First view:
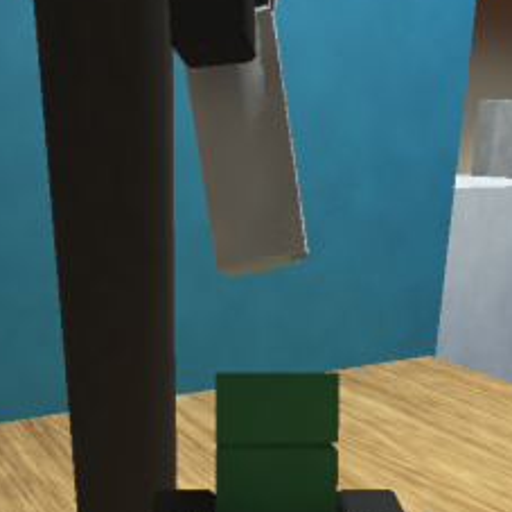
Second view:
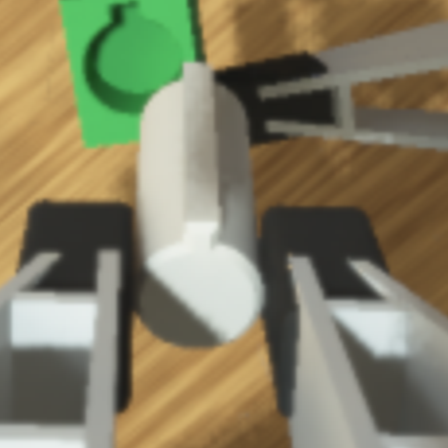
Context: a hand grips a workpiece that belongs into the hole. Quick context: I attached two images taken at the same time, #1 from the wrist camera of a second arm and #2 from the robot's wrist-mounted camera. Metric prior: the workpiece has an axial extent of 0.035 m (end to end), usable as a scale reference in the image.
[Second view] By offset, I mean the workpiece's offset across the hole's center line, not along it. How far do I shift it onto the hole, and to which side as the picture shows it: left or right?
7.8 mm to the left
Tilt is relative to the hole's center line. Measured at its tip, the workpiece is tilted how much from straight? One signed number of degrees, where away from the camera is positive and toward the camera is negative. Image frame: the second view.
-8.9°
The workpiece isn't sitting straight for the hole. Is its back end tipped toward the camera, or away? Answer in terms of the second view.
Away
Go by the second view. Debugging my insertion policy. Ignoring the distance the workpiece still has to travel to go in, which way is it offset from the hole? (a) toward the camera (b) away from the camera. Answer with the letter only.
b
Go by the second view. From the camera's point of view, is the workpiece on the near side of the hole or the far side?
The far side.
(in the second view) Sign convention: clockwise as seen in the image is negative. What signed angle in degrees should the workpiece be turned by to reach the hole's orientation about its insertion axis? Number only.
10.6
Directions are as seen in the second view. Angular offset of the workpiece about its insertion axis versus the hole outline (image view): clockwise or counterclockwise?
clockwise
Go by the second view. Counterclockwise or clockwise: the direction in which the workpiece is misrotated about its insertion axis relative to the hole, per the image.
clockwise
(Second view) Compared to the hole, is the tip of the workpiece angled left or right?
Left.
